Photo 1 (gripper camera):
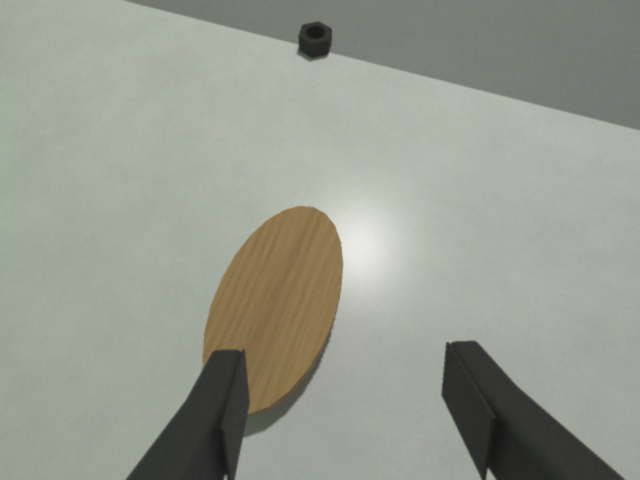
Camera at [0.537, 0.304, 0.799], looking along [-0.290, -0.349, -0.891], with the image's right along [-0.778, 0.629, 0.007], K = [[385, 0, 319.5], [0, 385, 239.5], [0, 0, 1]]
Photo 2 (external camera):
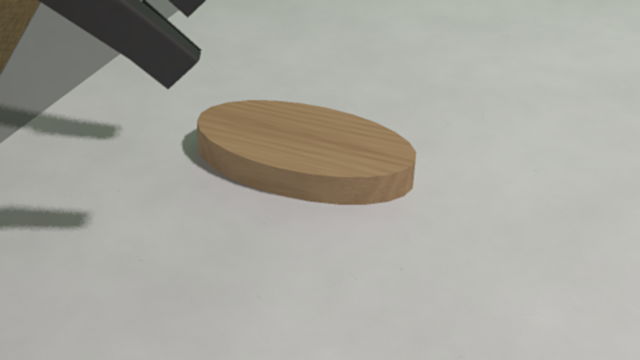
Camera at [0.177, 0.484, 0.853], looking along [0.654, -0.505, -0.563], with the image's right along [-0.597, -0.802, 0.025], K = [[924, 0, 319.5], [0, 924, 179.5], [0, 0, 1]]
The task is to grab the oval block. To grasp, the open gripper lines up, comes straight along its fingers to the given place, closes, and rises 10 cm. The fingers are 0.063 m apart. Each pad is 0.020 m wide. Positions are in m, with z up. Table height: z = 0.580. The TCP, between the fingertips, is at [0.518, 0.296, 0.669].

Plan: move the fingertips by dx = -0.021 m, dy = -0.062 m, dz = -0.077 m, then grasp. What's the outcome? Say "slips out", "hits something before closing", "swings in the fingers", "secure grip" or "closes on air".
hits something before closing

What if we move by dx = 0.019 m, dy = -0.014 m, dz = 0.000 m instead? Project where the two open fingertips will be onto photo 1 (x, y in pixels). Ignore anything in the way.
[173, 379] and [370, 372]

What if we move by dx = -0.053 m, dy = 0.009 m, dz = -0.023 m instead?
[378, 315] and [532, 309]

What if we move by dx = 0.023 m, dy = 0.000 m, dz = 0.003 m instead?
[180, 427] and [392, 418]

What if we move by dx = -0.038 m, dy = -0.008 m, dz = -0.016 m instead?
[322, 301] and [480, 296]

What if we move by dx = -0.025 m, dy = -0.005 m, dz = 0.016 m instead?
[299, 301] and [502, 294]

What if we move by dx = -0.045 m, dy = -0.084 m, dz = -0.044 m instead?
[241, 202] and [360, 198]

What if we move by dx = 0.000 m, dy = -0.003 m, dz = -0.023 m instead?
[252, 377] and [419, 371]
